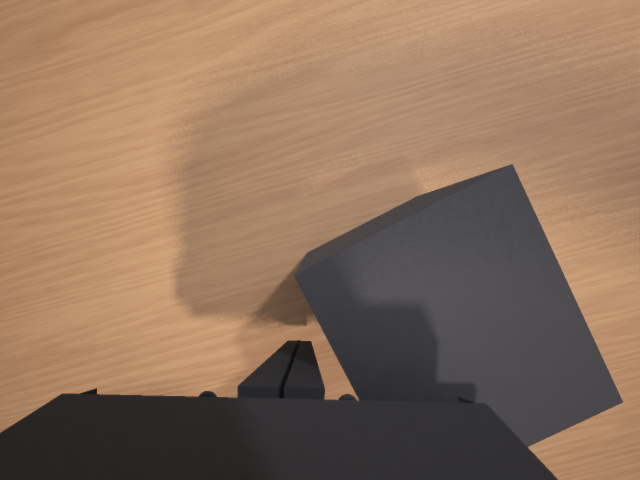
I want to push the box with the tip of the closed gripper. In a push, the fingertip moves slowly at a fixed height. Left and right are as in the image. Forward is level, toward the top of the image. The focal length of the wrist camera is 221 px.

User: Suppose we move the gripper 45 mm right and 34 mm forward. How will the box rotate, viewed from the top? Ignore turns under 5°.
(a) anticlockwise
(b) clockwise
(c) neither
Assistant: b

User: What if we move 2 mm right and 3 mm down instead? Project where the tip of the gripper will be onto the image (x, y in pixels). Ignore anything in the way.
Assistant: [303, 341]

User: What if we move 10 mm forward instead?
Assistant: [299, 326]
